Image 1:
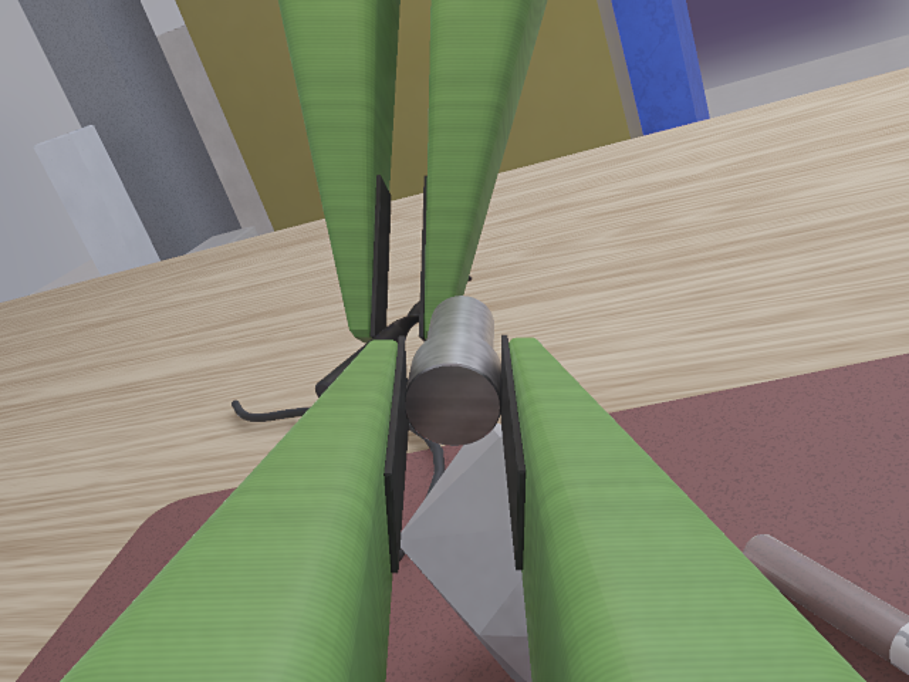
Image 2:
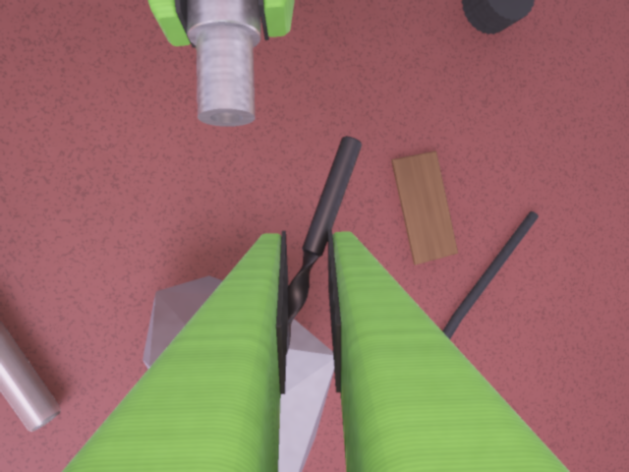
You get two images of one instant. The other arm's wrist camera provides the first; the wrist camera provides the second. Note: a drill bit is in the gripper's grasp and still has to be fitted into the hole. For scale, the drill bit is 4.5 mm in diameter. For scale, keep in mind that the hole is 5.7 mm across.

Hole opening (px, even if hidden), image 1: (462, 324)
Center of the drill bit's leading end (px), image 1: (324, 393)
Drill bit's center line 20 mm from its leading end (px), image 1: (383, 344)
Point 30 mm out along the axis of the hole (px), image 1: (471, 252)
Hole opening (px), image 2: (226, 117)
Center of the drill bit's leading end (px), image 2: (352, 139)
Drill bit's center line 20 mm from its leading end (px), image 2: (319, 231)
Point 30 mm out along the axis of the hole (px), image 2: (230, 286)
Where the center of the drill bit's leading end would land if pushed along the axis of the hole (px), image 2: (352, 135)
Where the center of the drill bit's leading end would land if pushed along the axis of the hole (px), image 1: (323, 396)
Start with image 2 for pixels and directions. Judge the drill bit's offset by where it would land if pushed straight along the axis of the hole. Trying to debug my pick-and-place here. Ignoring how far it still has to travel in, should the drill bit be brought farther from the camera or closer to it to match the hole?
Closer
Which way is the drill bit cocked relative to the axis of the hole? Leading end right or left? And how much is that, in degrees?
22° right
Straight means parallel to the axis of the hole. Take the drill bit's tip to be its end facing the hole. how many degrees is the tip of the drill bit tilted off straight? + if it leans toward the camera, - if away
+2°
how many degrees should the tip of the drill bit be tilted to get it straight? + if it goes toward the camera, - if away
-2°
